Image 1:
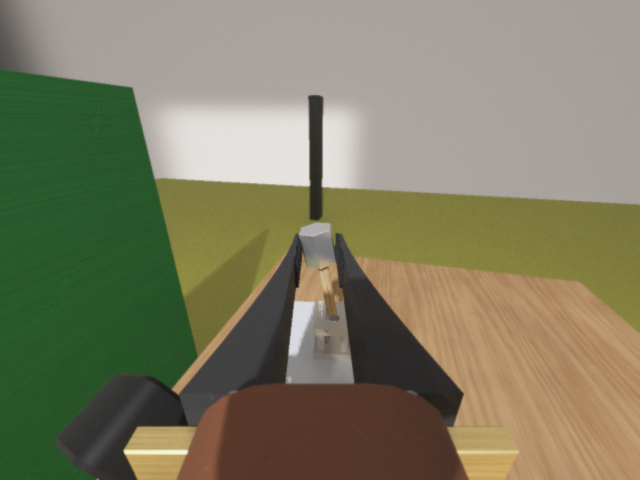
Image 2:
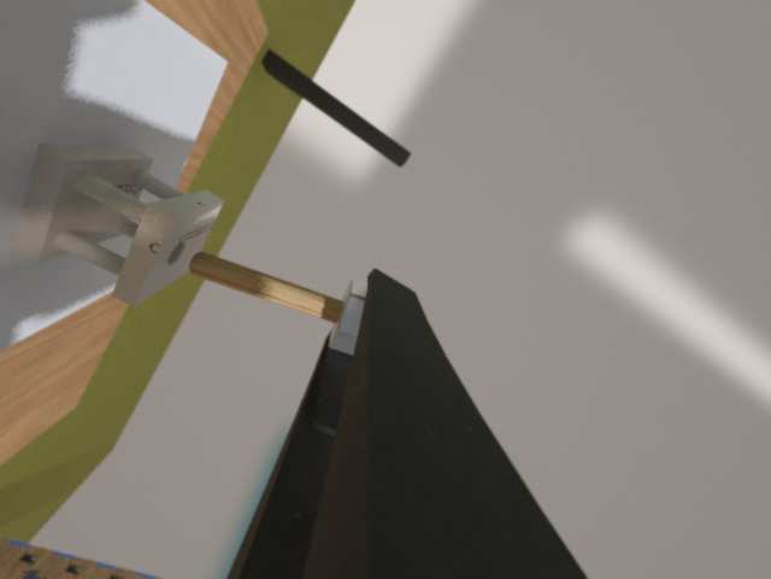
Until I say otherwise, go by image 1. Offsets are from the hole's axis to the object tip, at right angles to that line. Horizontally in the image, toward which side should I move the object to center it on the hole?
The right.
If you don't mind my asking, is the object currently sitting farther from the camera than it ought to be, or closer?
closer
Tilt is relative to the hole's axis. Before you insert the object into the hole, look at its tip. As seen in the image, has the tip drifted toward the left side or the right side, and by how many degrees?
The right side, 11 degrees
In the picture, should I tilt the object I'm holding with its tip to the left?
Yes
